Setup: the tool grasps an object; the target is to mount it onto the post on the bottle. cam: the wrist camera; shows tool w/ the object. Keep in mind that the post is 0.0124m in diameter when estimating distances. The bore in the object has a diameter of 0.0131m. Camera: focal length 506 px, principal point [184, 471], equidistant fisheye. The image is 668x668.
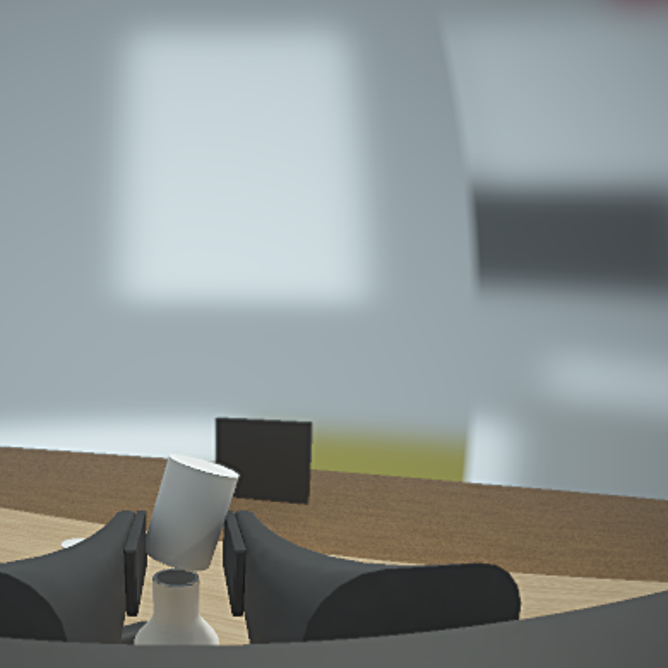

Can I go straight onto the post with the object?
No. Tilt the object's top 16.2° to the left, pivoting on its bottom. Move the object 1.5 mm toward the viewer. Then guide it straight on.

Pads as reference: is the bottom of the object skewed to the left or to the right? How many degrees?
16.2° left

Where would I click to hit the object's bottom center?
[176, 556]

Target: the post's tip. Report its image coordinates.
[176, 576]

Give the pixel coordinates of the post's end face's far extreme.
[176, 567]

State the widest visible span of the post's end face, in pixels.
47

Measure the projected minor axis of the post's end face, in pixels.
19

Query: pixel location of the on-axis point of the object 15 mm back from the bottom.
[192, 502]

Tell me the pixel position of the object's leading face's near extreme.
[176, 569]

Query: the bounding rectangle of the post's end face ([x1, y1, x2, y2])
[152, 567, 199, 586]

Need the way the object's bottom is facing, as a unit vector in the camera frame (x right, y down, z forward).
[-0.28, 0.95, 0.16]

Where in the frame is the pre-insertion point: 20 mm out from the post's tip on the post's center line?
[175, 502]

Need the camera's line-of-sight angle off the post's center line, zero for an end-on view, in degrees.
66.5

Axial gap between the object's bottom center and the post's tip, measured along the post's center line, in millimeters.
5.1 mm

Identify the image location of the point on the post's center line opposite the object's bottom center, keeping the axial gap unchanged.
[176, 558]

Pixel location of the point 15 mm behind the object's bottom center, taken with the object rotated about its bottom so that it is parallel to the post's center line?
[176, 501]

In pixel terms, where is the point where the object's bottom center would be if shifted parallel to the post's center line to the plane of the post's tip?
[176, 574]
